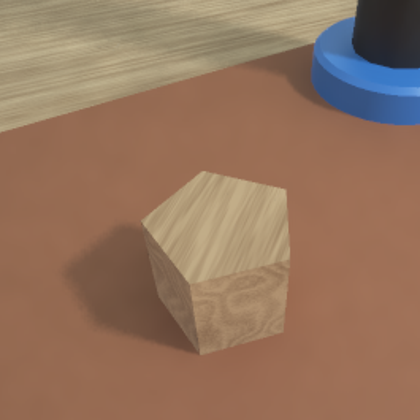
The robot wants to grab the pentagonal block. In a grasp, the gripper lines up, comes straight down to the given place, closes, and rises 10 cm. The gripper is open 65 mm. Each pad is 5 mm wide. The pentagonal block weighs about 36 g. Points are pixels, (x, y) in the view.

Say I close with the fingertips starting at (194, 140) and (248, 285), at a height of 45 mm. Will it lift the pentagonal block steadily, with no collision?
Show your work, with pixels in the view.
Way in: clear.
Between the pads: nothing. They close 5 mm short of it.
Answer: No
